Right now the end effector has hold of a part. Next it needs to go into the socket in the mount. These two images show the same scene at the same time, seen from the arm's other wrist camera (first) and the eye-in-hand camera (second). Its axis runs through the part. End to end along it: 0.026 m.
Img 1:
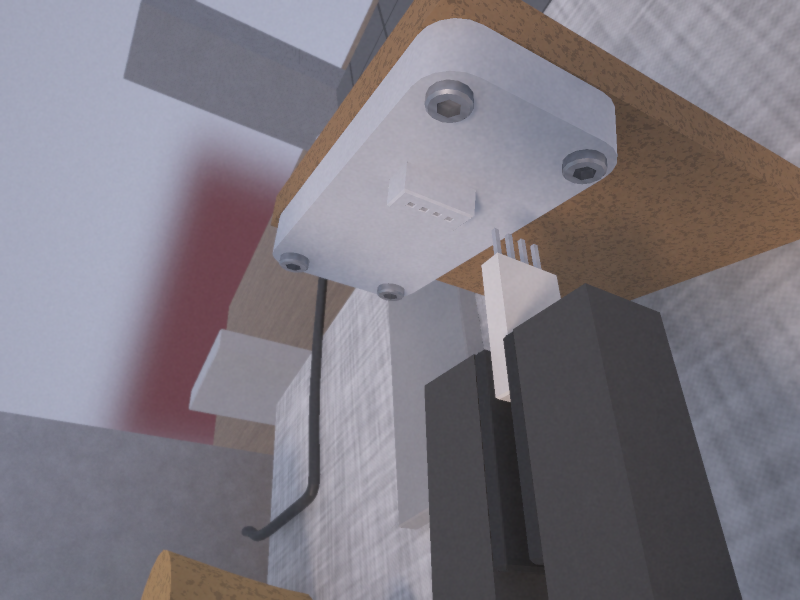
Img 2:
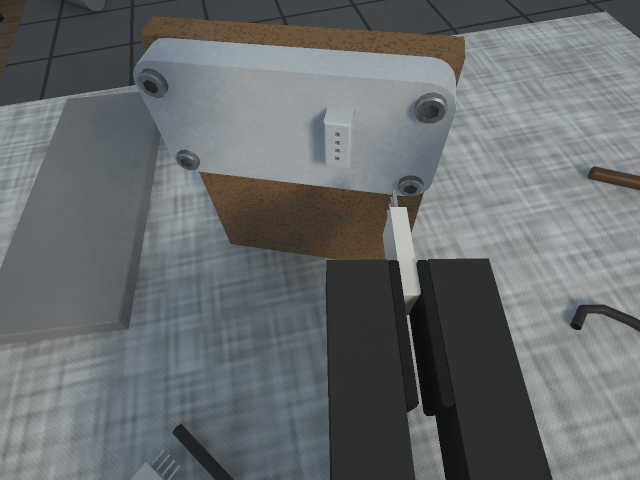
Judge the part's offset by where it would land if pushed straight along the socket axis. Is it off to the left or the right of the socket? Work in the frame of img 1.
right

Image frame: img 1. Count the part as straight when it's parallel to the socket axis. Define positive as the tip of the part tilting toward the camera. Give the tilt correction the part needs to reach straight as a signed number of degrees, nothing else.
9

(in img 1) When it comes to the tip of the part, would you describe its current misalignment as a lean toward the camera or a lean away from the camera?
Away

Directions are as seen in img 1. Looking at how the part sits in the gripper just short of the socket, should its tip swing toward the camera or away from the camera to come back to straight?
Its tip should swing 9° toward the camera.

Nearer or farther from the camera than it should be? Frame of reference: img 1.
nearer

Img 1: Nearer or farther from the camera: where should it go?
farther

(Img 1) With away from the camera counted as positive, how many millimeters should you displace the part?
8.3 mm

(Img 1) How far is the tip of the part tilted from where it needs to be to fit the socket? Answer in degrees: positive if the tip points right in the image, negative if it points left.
-7°

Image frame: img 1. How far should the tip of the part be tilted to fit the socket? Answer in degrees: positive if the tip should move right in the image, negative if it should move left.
+7°
